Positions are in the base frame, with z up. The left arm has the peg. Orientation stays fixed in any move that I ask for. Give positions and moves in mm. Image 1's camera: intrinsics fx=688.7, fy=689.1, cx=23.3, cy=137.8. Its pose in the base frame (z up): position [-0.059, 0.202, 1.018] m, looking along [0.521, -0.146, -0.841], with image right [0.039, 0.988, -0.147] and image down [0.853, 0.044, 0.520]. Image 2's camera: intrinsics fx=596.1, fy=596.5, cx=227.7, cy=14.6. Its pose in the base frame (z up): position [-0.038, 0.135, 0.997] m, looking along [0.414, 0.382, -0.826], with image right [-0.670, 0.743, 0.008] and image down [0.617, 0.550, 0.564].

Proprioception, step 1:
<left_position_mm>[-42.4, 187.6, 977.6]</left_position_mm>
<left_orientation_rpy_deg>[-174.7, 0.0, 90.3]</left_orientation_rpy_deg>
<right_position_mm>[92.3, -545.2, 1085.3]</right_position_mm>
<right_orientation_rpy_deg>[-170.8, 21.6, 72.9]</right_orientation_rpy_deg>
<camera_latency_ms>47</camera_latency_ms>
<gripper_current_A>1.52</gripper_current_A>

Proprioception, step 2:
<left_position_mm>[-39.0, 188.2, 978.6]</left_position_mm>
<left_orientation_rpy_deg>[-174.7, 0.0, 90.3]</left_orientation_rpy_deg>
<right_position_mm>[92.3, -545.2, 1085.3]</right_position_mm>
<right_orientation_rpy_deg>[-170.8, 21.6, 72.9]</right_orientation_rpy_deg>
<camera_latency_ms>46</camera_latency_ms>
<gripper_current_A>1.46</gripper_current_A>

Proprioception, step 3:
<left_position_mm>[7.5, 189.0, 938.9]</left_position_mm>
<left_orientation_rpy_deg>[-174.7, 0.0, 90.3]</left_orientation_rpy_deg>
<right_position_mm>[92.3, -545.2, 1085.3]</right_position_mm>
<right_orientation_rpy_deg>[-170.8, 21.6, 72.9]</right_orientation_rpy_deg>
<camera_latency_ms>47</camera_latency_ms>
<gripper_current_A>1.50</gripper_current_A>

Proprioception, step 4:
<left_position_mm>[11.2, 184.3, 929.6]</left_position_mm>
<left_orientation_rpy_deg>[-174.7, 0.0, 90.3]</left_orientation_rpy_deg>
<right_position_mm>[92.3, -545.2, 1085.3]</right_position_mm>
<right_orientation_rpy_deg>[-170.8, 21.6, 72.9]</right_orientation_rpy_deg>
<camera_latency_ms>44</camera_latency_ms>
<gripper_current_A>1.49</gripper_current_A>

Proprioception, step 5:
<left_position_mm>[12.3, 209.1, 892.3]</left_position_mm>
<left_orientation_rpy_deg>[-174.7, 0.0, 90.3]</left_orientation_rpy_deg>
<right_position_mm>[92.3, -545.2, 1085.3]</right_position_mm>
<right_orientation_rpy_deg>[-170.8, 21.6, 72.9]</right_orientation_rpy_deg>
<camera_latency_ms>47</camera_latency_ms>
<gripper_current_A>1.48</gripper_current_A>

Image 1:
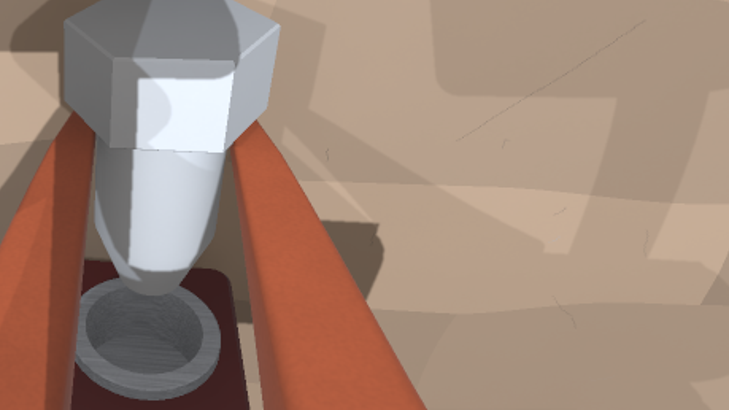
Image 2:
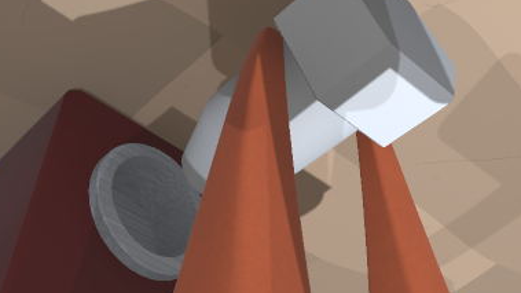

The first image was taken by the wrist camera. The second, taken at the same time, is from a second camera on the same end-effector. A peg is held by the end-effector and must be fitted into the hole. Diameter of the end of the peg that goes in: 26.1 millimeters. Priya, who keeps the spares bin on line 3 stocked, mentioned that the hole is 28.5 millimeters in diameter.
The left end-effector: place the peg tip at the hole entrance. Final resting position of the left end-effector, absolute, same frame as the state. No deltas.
[30.4, 208.6, 891.5]
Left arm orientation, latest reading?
[-174.7, 0.0, 90.3]
